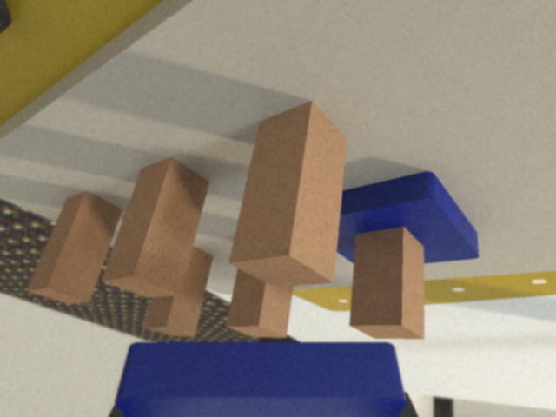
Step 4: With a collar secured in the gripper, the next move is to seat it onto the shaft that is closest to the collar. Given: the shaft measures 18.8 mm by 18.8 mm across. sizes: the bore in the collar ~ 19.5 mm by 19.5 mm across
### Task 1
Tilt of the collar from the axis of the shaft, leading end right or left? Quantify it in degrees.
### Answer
7.6° left
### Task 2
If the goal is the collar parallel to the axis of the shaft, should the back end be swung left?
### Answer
Yes
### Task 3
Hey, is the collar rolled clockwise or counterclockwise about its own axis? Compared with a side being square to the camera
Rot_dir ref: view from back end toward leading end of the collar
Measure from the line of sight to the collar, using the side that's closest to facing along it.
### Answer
Counterclockwise
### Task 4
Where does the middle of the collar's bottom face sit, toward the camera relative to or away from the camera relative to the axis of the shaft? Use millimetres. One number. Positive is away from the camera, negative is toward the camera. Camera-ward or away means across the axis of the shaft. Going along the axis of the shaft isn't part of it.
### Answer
5.5
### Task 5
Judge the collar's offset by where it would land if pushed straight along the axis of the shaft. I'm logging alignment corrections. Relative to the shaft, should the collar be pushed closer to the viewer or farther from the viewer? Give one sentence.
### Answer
It should be pushed closer to the viewer.
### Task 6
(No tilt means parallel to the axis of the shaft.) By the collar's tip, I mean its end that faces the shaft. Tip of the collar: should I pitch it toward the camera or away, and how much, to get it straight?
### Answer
Toward, 17.7°
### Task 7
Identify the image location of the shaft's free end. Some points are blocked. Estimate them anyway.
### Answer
(281, 273)
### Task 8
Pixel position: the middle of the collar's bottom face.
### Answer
(264, 392)
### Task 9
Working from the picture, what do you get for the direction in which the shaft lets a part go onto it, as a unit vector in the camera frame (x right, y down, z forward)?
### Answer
[0.15, -0.88, 0.45]
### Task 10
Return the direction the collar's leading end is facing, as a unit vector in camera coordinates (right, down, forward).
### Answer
[0.00, -0.72, 0.70]
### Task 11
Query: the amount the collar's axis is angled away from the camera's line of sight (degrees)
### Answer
69.5
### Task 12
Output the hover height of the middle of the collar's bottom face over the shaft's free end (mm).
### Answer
27.3
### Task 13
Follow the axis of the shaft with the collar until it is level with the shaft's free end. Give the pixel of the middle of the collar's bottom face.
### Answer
(281, 279)
